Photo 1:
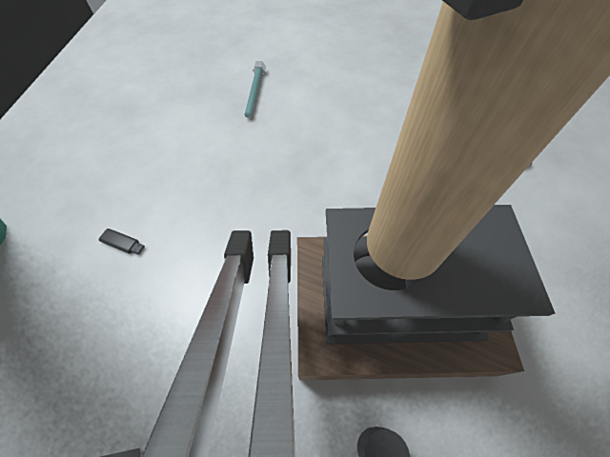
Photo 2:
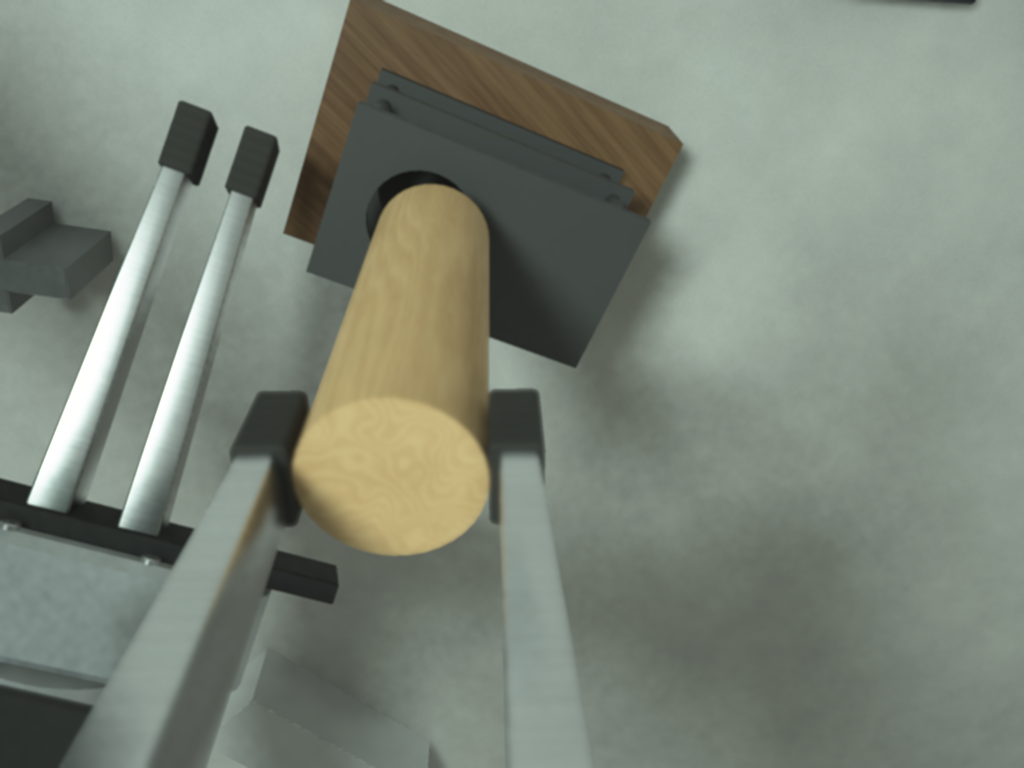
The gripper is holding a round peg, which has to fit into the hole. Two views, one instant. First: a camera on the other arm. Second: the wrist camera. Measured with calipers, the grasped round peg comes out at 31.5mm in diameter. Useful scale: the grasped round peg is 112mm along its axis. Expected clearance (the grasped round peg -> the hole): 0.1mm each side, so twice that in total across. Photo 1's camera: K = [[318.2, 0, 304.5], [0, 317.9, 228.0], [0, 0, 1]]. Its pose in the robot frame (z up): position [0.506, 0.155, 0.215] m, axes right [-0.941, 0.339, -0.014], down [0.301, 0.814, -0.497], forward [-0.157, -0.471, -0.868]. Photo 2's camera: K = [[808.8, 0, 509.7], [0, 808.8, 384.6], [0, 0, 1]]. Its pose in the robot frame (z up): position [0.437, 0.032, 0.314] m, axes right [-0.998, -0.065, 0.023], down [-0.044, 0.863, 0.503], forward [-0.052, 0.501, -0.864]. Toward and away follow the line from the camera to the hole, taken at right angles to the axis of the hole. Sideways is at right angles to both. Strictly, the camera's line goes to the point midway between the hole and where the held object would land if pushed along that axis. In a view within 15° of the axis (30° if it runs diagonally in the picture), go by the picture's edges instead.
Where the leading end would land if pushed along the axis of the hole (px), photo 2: [435, 227]
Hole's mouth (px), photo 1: [389, 256]
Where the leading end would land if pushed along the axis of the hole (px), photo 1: [398, 254]
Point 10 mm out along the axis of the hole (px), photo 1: [394, 245]
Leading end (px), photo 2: [432, 239]
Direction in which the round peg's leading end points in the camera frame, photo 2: [-0.02, -0.50, 0.86]
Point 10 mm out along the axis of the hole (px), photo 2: [418, 236]
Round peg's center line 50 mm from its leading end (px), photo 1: [451, 162]
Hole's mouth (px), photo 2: [420, 224]
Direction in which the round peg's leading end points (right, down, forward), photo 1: [0.01, 0.50, 0.87]
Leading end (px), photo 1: [404, 243]
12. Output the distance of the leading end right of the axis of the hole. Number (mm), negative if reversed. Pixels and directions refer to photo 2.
4.3
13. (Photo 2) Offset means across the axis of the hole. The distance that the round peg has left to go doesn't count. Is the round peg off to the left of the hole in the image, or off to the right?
It's off to the right.
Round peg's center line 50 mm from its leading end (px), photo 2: [419, 316]
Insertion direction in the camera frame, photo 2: [-0.02, -0.50, 0.86]
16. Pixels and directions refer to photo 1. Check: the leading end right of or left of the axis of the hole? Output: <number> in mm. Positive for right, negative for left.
3.1
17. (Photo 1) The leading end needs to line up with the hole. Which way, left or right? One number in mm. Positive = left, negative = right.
3.1
